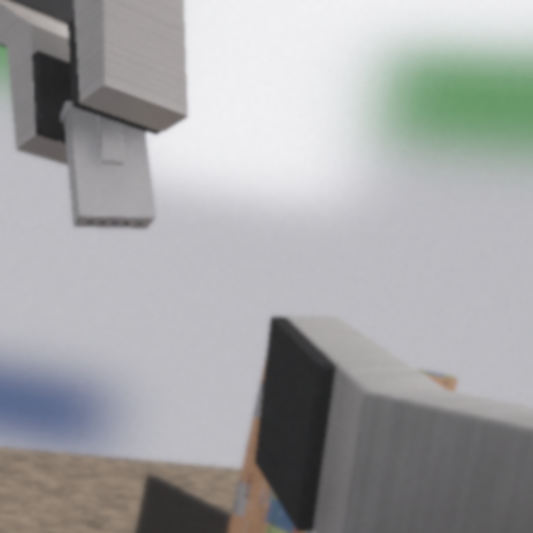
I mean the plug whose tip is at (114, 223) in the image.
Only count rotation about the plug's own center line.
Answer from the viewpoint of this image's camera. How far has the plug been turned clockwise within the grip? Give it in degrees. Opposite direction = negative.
-23
